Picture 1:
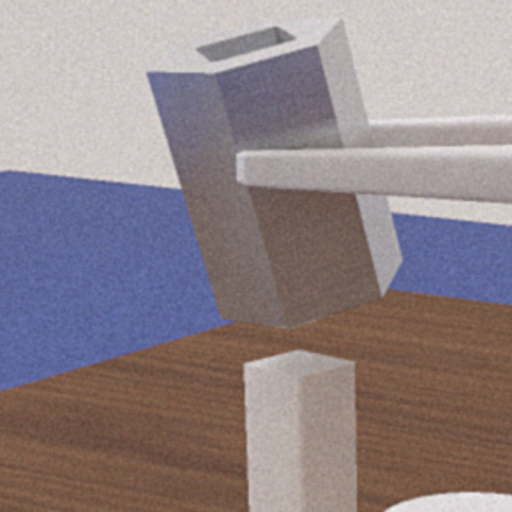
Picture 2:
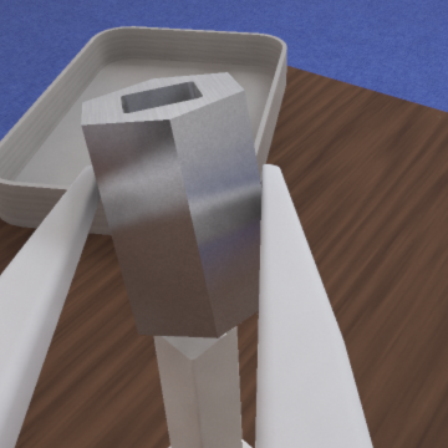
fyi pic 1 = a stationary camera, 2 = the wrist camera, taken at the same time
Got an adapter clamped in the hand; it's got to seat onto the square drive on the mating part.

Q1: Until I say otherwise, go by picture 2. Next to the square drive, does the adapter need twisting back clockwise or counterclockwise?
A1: counterclockwise

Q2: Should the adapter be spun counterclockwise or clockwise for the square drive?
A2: Counterclockwise

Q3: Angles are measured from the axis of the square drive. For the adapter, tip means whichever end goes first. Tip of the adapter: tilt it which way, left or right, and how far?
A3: 6° to the left

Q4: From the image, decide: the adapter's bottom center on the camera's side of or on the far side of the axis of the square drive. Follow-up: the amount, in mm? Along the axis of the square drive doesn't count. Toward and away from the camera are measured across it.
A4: camera's side, 2.8 mm

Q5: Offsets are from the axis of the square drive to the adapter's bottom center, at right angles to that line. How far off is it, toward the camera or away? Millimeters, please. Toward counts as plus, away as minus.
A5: +2.8 mm

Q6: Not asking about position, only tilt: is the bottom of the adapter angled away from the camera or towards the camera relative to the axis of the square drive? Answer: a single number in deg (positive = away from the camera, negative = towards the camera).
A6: -14

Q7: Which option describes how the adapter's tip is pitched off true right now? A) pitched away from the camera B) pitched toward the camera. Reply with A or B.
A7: B

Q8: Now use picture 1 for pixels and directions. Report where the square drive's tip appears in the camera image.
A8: (299, 363)

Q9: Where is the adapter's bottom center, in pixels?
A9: (313, 290)

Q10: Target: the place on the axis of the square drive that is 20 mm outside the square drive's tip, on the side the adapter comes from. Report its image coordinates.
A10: (296, 237)

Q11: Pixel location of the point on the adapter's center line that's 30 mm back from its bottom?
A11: (262, 106)

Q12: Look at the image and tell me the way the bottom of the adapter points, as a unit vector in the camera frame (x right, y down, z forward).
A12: [0.18, 0.87, 0.46]

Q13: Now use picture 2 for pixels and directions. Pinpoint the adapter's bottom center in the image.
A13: (204, 295)

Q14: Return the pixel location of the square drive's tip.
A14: (194, 325)

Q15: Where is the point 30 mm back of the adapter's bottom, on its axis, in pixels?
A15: (172, 149)

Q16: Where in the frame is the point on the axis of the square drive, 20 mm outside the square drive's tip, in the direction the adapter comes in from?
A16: (187, 252)

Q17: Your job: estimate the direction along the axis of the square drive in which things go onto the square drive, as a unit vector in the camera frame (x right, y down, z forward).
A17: [0.00, 0.82, 0.58]

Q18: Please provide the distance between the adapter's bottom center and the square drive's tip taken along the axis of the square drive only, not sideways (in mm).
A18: 11.1 mm

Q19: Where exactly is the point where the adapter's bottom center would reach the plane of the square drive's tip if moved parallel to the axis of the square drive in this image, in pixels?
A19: (208, 334)

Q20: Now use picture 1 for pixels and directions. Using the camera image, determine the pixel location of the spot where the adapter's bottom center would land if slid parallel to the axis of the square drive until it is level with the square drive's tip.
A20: (315, 358)
